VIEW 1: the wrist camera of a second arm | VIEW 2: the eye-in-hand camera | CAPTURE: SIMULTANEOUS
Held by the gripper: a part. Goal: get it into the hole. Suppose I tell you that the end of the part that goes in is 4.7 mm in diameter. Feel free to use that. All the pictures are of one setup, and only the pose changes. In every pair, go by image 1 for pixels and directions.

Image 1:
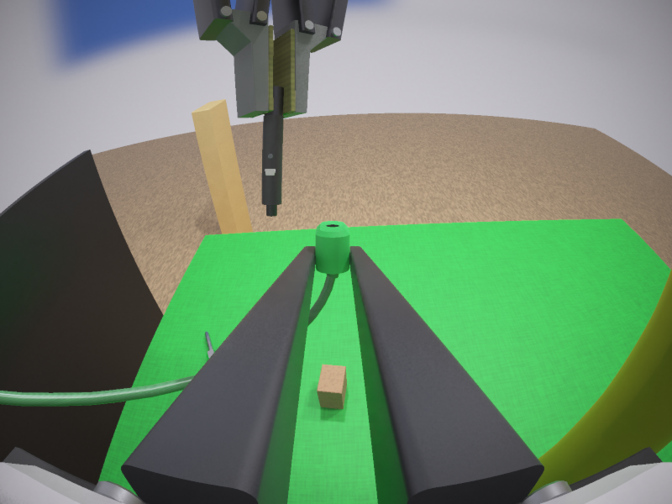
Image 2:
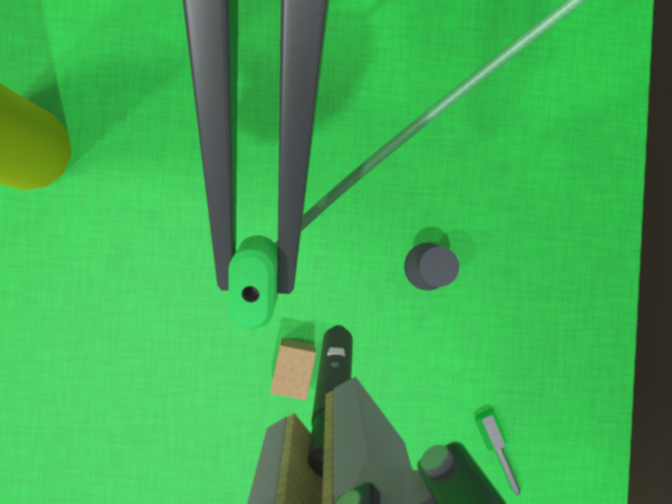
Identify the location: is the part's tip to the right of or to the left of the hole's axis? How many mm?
25.6 mm left
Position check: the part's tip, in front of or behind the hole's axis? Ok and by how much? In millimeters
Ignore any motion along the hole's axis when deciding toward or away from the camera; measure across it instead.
11.8 mm behind
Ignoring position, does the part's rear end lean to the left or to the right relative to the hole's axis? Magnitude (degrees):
2° right
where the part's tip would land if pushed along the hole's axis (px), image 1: [271, 221]
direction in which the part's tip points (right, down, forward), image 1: [-0.03, 0.97, 0.24]

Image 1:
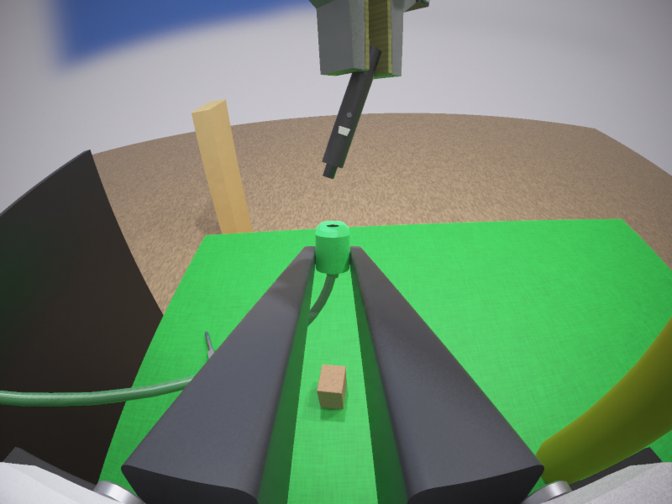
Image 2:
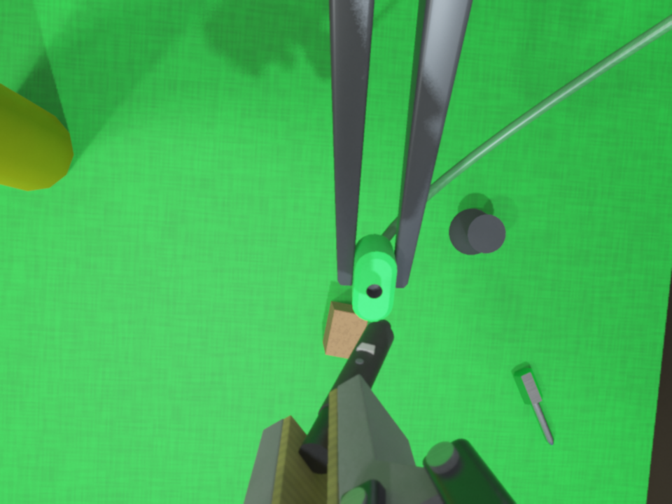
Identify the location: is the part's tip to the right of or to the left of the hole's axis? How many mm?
1.8 mm left
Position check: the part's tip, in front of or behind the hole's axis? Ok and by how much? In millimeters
0.5 mm behind
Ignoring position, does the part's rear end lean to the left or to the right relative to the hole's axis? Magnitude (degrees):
18° right
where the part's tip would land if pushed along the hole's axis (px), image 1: [328, 225]
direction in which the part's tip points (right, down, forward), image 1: [-0.31, 0.91, 0.26]

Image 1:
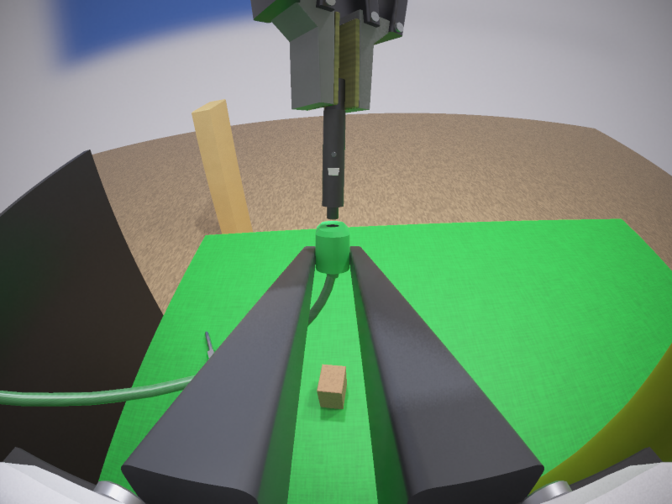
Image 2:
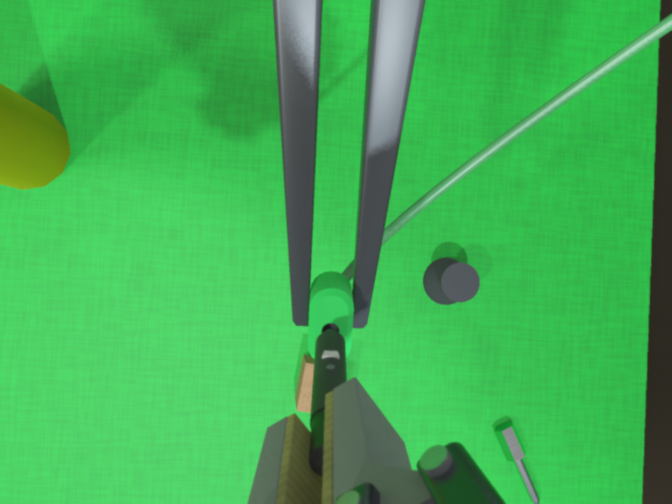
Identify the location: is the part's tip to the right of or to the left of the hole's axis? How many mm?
0.1 mm left
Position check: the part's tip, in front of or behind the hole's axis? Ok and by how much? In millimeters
0.1 mm behind
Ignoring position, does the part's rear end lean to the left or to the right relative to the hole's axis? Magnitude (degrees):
1° right
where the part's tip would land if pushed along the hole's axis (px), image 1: [332, 225]
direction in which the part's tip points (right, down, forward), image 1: [-0.02, 0.96, 0.27]

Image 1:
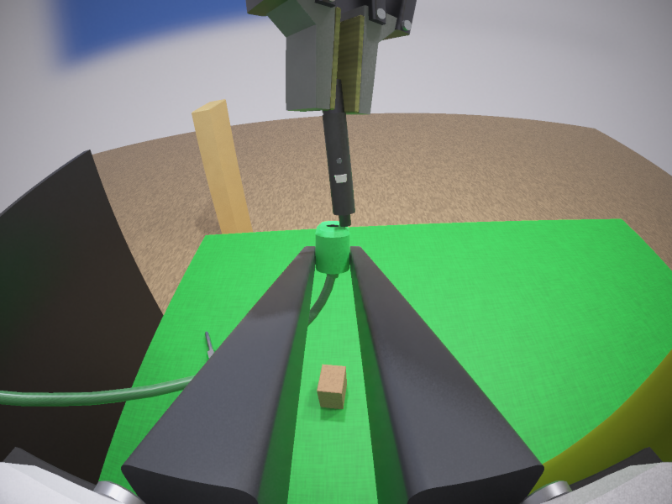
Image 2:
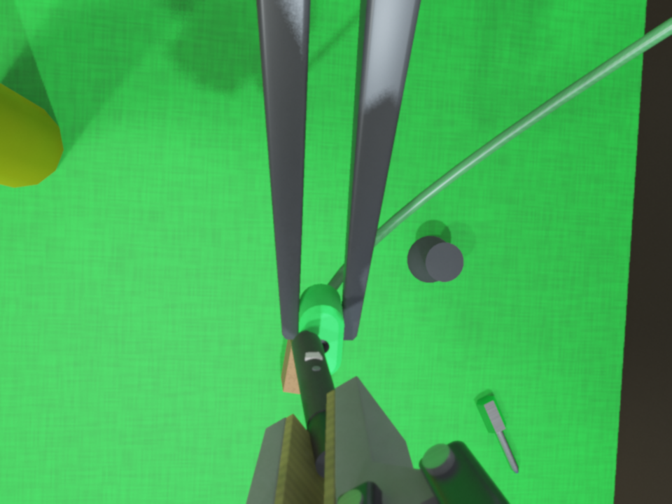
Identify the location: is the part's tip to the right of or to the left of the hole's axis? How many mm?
5.1 mm right
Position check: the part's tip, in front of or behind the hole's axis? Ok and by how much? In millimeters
4.0 mm in front
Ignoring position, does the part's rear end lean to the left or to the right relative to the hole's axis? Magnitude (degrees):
6° left
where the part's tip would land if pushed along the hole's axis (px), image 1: [345, 227]
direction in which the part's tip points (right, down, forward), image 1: [0.10, 0.94, 0.33]

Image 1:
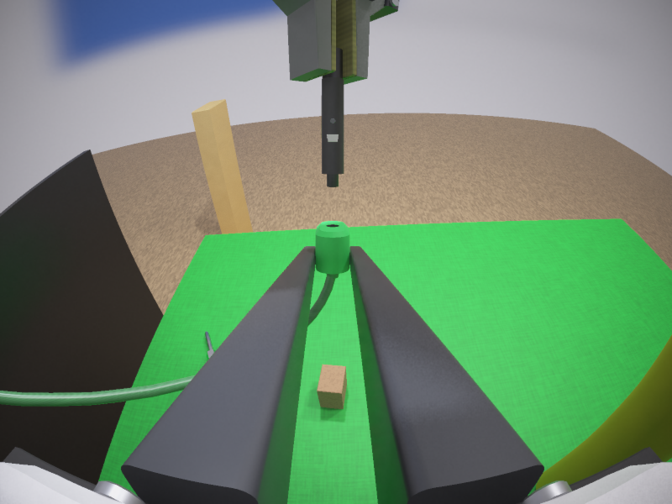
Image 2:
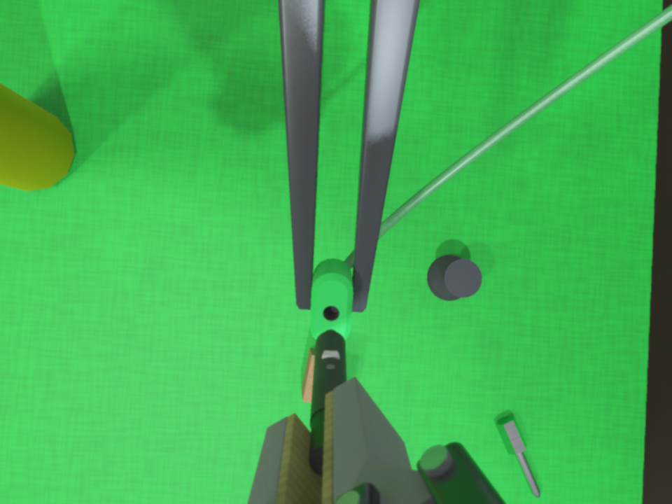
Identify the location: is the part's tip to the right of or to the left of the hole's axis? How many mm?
0.0 mm
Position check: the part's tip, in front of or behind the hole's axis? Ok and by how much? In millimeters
0.0 mm
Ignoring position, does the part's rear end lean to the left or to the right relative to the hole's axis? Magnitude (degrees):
0°
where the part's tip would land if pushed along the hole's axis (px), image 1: [332, 225]
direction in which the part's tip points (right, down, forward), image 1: [0.00, 0.96, 0.26]
